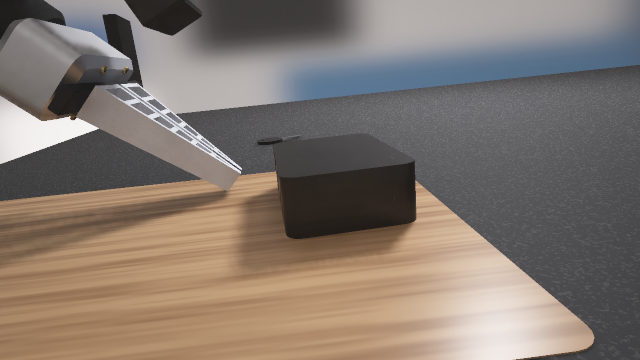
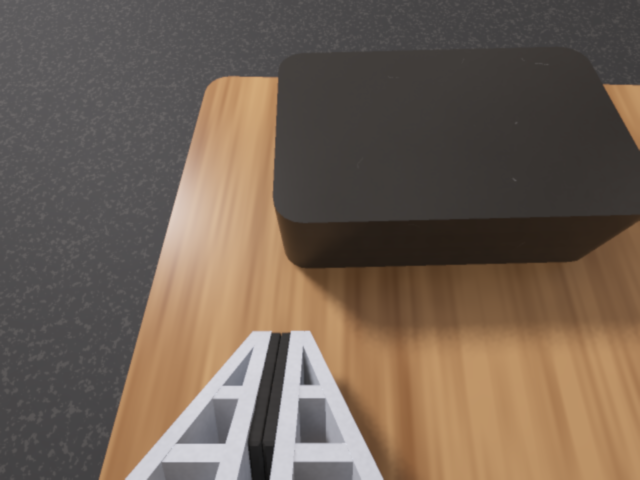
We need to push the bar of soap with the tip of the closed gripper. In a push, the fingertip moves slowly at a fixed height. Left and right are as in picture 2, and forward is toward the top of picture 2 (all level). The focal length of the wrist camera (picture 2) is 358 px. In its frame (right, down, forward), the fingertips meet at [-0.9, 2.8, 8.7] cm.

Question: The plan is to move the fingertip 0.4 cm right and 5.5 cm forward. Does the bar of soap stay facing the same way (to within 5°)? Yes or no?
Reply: No

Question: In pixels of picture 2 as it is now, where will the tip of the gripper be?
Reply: [303, 173]

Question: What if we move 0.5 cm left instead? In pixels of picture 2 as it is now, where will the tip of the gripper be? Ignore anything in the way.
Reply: [262, 355]
